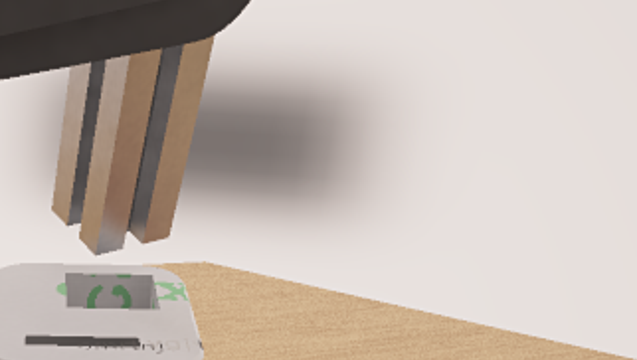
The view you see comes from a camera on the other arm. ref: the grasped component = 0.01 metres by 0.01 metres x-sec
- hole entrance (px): (111, 290)
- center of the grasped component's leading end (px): (109, 223)
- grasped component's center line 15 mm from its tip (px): (131, 102)
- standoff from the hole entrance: 0.0063 m
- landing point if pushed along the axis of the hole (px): (106, 274)
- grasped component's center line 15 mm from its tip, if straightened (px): (117, 90)

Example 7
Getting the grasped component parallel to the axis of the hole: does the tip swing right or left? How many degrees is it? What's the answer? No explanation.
right, 6°

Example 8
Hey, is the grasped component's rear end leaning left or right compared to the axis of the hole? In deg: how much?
right, 6°

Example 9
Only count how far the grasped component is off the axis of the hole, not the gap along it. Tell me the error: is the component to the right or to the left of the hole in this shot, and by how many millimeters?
To the left, 0.6 millimeters

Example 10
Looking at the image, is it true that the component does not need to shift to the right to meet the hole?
No

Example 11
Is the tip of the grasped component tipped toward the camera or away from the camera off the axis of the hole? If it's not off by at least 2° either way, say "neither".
away

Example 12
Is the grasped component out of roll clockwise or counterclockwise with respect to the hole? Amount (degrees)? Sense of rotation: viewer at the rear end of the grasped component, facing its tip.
counterclockwise, 31°

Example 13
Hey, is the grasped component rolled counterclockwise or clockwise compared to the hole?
counterclockwise

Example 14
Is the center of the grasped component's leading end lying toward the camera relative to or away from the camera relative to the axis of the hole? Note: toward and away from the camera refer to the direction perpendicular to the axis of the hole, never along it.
away
